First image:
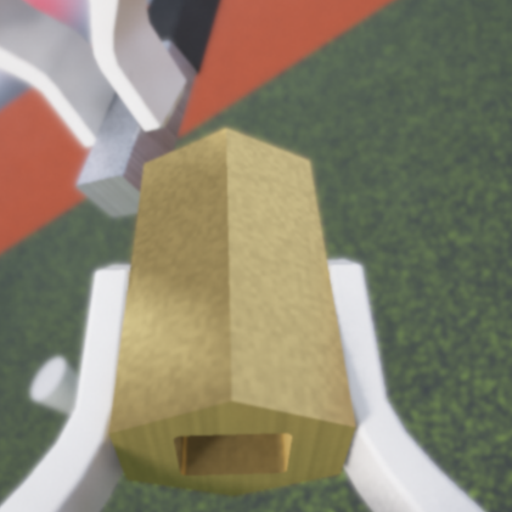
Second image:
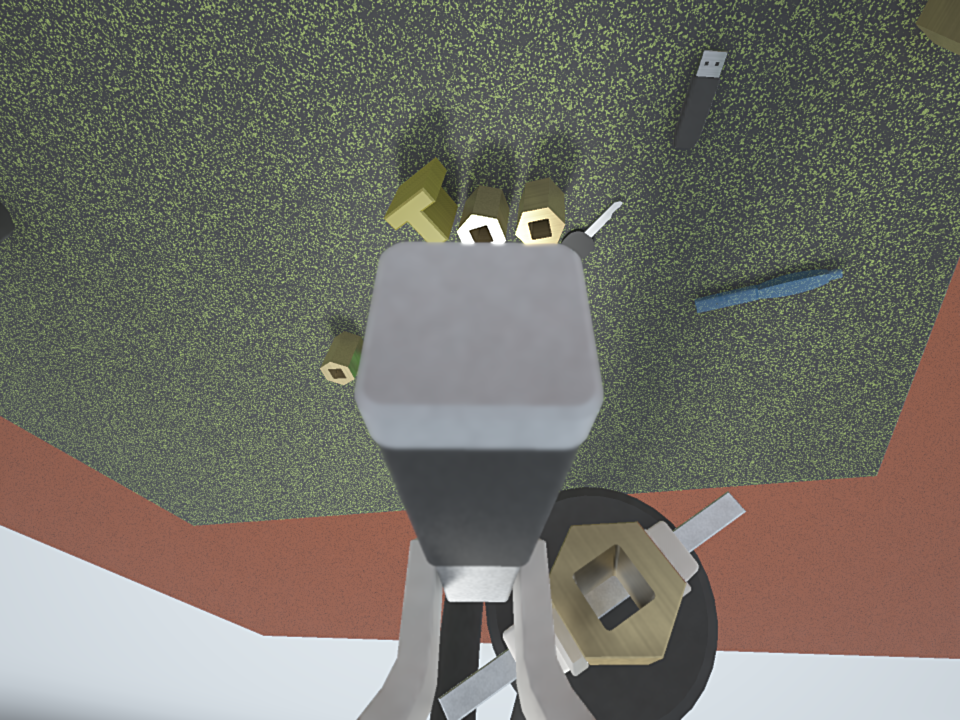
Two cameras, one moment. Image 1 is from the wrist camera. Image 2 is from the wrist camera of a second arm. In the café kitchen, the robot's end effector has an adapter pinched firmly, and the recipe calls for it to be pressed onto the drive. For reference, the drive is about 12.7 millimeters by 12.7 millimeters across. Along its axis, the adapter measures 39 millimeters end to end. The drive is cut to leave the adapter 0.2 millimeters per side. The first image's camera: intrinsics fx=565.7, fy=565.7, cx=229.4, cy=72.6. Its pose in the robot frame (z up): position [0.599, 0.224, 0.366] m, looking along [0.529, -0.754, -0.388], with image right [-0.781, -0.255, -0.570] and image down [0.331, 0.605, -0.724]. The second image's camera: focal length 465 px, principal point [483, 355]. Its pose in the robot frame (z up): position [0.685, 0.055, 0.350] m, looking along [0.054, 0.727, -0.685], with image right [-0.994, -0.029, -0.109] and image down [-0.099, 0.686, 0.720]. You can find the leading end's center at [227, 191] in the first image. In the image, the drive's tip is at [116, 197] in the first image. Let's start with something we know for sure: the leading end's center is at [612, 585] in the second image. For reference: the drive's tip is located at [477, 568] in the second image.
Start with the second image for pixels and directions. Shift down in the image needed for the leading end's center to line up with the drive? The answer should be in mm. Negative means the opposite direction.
-2.5

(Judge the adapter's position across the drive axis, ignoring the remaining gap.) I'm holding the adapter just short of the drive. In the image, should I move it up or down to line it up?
up

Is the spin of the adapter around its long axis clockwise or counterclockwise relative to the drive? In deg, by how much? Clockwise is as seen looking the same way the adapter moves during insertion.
clockwise, 30°

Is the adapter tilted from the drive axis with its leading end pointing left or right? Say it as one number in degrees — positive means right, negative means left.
-13

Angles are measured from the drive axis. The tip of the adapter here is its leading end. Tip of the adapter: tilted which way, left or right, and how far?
13° to the left
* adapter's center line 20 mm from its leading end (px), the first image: [229, 302]
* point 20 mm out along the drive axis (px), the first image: [82, 292]
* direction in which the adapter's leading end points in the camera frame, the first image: [-0.02, -0.63, 0.78]
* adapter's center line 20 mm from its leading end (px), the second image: [611, 598]
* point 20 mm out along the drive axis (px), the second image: [477, 584]
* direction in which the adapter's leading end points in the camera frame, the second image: [-0.21, -0.56, -0.80]
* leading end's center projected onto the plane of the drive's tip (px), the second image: [619, 581]
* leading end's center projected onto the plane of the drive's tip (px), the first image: [233, 164]

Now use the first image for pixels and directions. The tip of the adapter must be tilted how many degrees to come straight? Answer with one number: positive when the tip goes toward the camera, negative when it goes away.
+9°

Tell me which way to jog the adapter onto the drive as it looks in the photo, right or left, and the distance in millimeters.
Left, 19.5 millimeters

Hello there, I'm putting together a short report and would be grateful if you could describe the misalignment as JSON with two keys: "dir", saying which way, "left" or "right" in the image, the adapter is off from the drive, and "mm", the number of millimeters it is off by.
{"dir": "right", "mm": 19.5}
